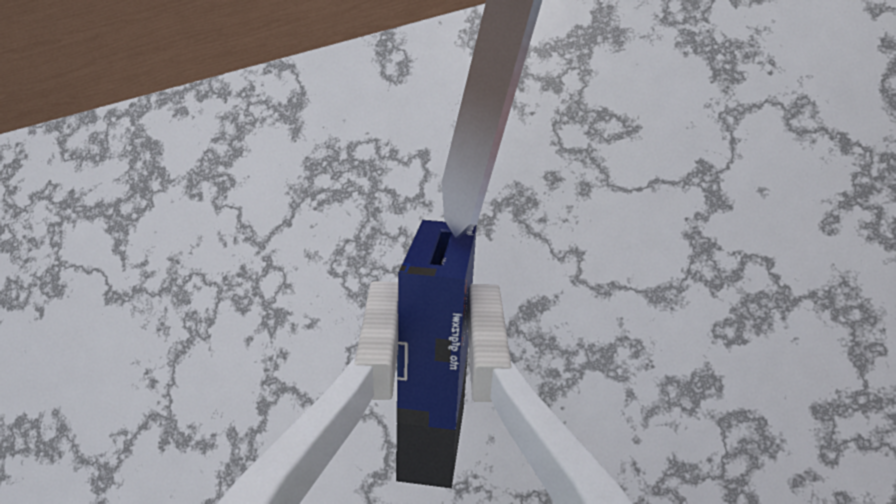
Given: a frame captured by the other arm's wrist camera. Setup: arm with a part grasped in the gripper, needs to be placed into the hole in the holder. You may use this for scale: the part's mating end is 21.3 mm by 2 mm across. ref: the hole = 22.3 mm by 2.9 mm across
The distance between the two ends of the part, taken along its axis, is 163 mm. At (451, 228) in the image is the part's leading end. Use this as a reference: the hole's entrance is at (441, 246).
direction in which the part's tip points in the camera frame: [-0.22, 0.82, 0.52]
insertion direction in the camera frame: [-0.04, 0.91, 0.41]
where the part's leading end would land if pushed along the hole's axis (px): (450, 239)
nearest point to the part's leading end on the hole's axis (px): (441, 234)
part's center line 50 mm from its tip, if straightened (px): (461, 27)
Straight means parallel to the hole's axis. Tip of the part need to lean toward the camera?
Yes
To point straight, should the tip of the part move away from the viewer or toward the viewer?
toward
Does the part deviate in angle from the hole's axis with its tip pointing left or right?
left
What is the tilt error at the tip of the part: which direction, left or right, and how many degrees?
Left, 10.4°
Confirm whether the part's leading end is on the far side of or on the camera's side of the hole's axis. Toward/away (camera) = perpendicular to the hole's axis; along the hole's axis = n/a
far side
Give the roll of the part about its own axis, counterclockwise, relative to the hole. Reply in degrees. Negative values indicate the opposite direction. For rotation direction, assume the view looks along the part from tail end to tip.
28.1
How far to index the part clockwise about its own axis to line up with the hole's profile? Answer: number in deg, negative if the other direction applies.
28.1
